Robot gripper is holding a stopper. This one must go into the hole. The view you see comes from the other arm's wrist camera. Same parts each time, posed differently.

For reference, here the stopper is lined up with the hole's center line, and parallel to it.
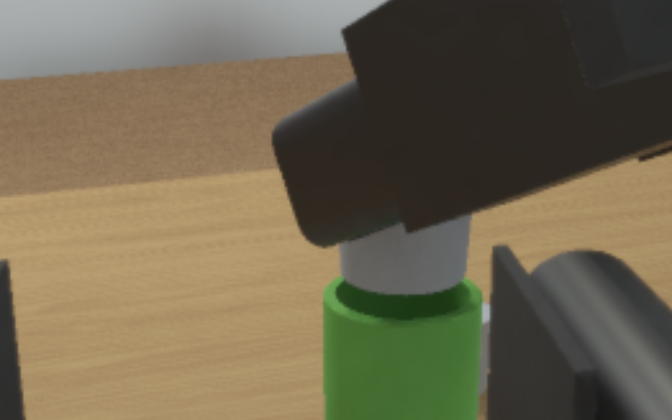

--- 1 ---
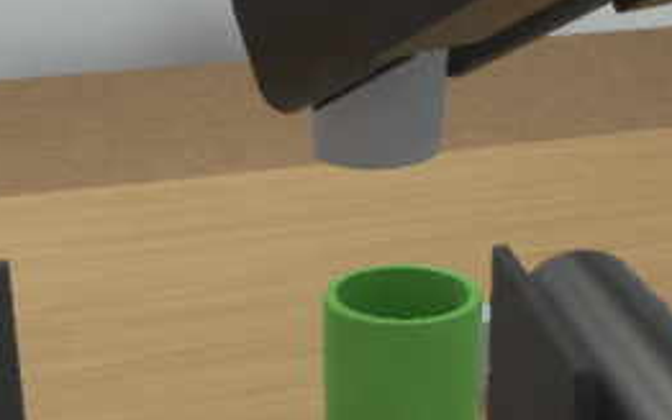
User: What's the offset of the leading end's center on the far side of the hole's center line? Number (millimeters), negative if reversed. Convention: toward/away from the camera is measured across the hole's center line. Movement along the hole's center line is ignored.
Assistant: 0.0
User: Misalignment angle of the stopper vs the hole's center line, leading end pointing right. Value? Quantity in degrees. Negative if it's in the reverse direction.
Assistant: 1
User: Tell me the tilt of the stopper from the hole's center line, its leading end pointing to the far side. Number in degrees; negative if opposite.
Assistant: 3
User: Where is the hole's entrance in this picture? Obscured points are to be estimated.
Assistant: (402, 292)
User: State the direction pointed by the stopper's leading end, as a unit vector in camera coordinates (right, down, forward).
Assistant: [0.05, 0.89, 0.45]

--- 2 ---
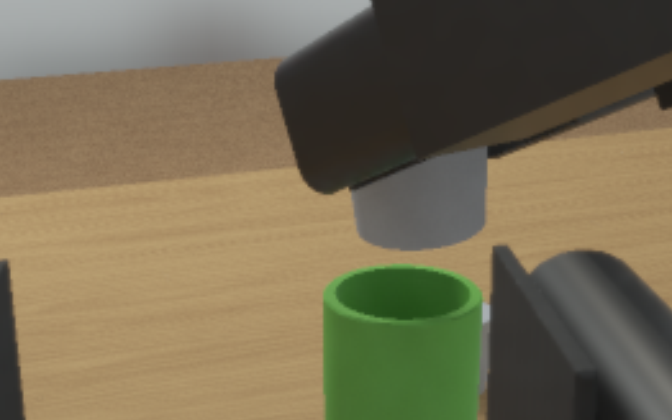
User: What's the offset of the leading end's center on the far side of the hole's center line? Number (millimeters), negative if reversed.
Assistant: -2.7
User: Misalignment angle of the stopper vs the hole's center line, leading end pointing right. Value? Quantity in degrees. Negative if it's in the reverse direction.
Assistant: 5
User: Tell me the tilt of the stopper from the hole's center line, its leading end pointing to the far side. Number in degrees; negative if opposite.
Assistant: 4
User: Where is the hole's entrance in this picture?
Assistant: (402, 292)
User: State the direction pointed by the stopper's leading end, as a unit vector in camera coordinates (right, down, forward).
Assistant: [0.12, 0.88, 0.46]

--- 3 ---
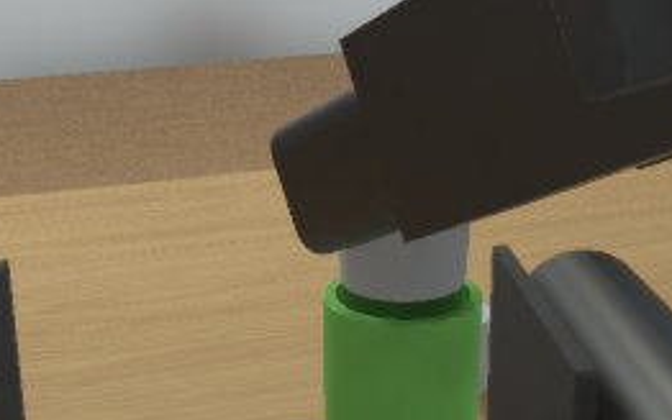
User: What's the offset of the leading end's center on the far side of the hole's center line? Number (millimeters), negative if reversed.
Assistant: 0.0
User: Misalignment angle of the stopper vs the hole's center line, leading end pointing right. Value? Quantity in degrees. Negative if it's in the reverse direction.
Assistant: 1
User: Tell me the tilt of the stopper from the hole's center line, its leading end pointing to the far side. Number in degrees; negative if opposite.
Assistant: 0
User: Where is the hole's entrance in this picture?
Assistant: (402, 292)
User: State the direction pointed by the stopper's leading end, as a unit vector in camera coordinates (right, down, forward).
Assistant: [0.03, 0.92, 0.40]

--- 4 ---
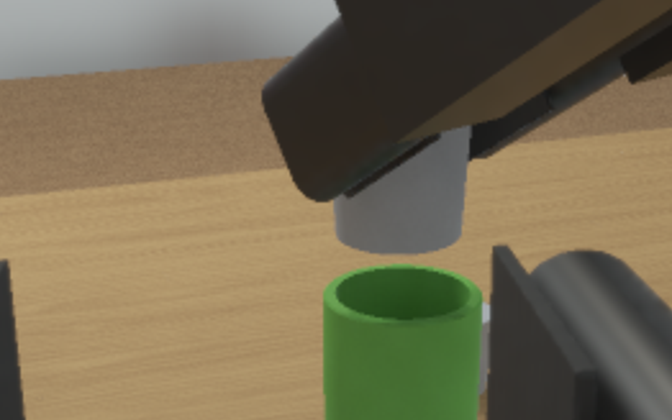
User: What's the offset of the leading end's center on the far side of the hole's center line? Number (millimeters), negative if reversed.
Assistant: 1.8
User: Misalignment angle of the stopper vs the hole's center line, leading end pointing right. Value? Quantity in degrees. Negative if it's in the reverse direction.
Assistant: 1
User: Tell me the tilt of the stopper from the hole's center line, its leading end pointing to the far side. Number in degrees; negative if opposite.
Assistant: 1
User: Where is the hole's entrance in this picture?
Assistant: (402, 292)
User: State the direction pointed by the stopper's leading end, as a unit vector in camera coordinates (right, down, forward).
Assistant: [0.03, 0.91, 0.41]
